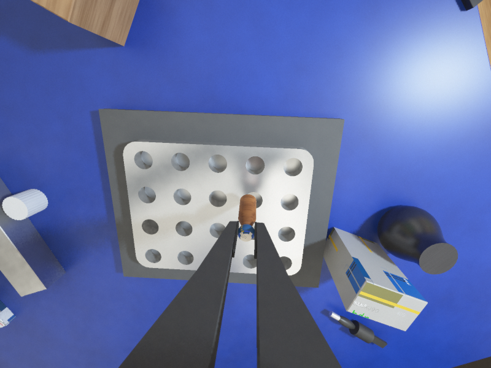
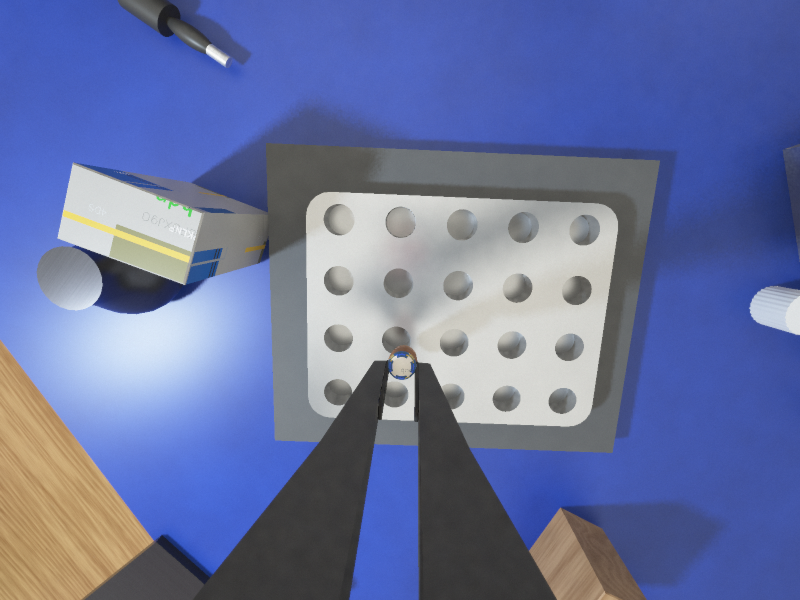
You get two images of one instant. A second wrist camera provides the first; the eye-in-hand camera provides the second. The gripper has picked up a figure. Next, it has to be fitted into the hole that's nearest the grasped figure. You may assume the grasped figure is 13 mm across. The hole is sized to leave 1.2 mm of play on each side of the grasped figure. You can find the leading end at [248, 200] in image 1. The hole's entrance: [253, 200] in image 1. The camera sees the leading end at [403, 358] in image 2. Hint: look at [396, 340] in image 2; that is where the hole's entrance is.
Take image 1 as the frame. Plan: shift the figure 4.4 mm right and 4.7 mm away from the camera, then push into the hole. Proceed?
Not yet. Swing the figure's back end 15° toward the camera, pivoting on its leading end. Then make that move, and push it straight in.
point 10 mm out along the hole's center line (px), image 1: [253, 205]
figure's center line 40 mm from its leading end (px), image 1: [246, 237]
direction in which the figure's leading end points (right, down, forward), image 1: [0.03, -0.55, 0.83]
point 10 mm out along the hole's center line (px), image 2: [395, 346]
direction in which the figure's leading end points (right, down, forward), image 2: [0.01, 0.06, 1.00]
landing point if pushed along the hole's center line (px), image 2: [403, 349]
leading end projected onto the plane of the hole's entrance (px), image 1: [248, 194]
